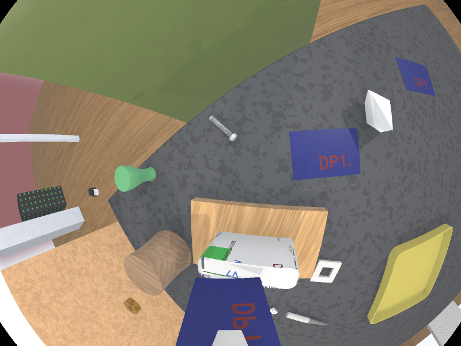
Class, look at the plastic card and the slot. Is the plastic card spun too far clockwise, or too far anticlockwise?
anticlockwise
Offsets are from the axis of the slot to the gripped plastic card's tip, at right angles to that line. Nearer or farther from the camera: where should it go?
farther
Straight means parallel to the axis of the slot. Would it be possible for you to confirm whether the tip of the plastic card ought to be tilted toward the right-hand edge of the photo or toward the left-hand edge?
It ought to be tilted toward the right-hand edge.
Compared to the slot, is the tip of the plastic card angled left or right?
Left.
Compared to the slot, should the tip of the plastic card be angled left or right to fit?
Right.
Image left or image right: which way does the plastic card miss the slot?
Image left
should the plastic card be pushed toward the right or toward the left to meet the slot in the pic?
toward the right
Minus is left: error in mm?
-2.7 mm
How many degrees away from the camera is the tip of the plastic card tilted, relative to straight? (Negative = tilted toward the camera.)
9°
